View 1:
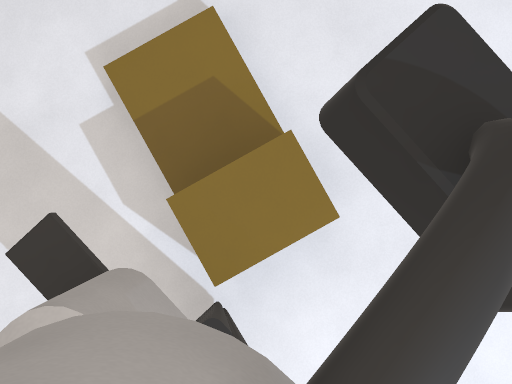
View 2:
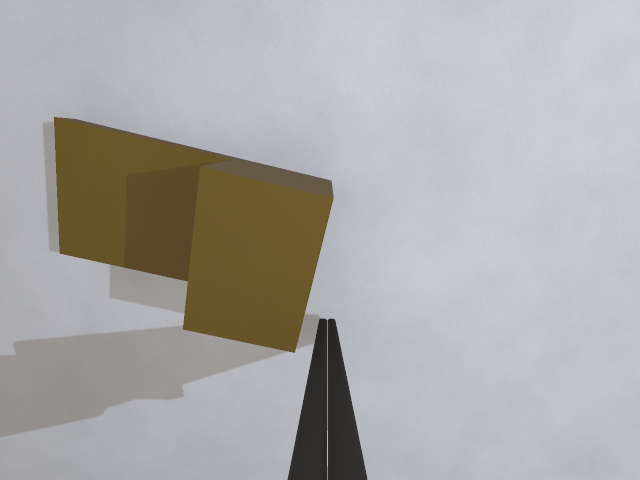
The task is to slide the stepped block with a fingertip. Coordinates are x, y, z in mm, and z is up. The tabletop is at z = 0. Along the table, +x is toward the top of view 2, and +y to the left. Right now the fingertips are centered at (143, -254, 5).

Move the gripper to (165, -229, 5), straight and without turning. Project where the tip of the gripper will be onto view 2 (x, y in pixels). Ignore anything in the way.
(273, 289)

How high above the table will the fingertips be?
5 mm

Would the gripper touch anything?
Yes

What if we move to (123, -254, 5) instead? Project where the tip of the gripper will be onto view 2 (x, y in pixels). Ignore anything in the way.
(326, 365)

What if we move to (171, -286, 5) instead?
(399, 280)
